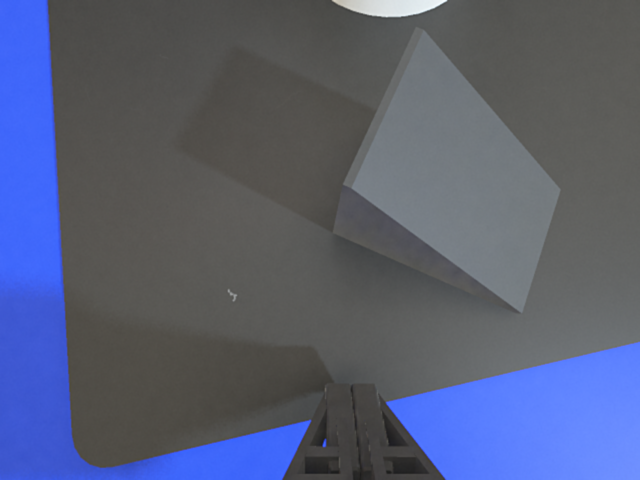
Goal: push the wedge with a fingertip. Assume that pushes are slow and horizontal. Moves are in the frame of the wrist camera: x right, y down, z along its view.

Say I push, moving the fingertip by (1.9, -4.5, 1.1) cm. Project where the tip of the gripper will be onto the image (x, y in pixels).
(409, 233)

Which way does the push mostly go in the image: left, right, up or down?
up

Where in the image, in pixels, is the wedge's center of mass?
(434, 185)

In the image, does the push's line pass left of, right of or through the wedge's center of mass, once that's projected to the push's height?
Through it

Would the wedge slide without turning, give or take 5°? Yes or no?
Yes

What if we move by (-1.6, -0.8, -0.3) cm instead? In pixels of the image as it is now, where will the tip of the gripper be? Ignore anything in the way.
(289, 373)

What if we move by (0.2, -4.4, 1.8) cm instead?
(351, 236)

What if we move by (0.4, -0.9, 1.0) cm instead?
(360, 353)
